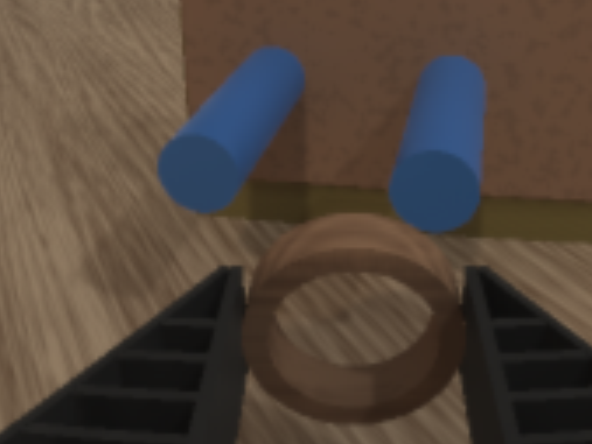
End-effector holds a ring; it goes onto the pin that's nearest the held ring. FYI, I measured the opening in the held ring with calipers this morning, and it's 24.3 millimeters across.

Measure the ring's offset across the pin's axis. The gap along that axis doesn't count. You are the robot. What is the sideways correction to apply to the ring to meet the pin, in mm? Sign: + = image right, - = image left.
+9.0 mm
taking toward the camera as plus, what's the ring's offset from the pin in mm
-2.6 mm
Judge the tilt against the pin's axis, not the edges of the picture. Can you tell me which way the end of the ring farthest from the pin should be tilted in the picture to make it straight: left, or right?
Left
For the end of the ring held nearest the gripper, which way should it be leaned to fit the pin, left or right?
left
